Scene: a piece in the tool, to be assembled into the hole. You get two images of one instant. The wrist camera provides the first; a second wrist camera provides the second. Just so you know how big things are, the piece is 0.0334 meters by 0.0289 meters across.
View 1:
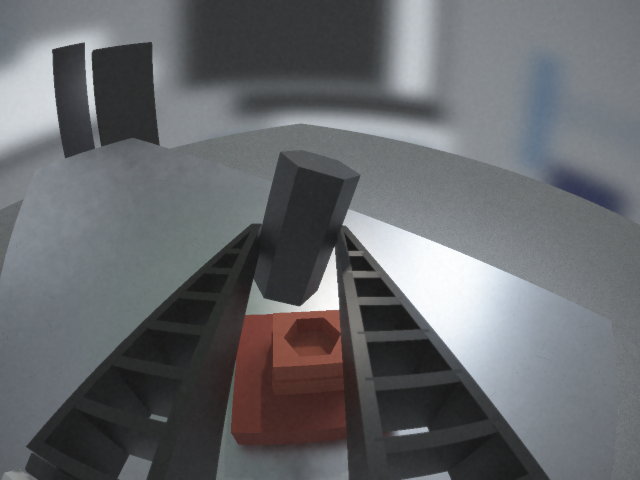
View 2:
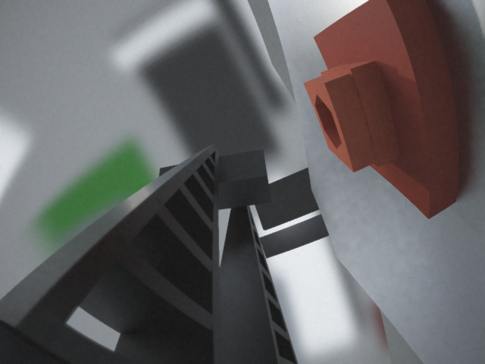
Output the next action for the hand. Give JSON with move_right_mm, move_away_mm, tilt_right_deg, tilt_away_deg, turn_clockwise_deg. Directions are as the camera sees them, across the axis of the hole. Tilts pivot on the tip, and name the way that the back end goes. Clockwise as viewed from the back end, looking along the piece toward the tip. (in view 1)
{"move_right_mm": 14.2, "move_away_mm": 2.9, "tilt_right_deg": -15, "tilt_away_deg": -1, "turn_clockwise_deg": -6}
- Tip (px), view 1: [284, 283]
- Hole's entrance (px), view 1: [312, 335]
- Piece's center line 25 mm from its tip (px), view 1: [297, 240]
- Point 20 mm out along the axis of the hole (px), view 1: [312, 312]
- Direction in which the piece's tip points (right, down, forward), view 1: [-0.29, 0.84, 0.46]
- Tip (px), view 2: [267, 175]
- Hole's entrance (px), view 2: [327, 122]
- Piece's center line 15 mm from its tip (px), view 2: [241, 179]
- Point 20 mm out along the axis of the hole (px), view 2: [295, 136]
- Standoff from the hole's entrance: 43.3 mm
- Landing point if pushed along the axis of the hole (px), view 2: [336, 146]
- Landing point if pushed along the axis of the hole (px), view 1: [288, 340]

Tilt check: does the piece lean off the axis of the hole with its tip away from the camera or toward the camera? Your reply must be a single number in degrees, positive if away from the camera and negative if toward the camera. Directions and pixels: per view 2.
5

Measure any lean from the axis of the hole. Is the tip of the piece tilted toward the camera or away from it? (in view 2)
away
